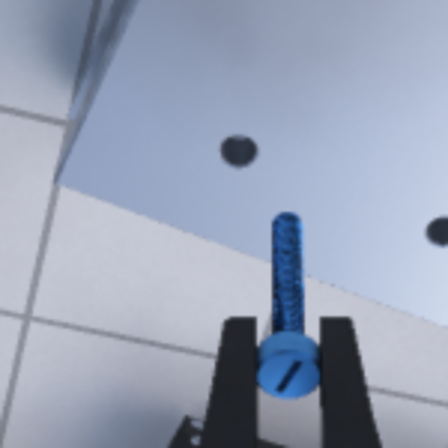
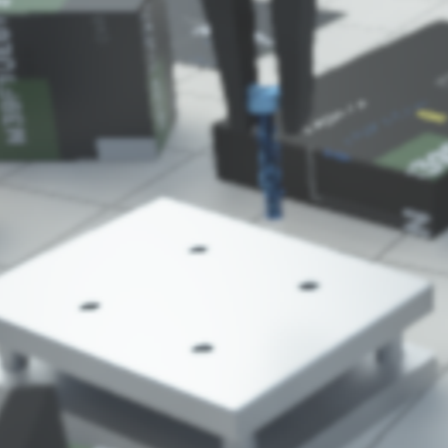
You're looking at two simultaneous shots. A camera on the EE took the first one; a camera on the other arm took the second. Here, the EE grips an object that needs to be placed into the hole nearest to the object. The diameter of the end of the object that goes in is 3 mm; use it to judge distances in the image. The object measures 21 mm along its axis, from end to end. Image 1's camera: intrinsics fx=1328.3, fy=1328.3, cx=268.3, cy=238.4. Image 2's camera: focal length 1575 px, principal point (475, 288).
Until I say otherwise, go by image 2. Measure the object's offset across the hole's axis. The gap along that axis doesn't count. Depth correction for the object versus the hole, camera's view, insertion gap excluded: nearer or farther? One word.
nearer

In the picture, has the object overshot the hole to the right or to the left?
It has overshot to the left.

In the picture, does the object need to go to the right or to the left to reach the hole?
It needs to go to the right.
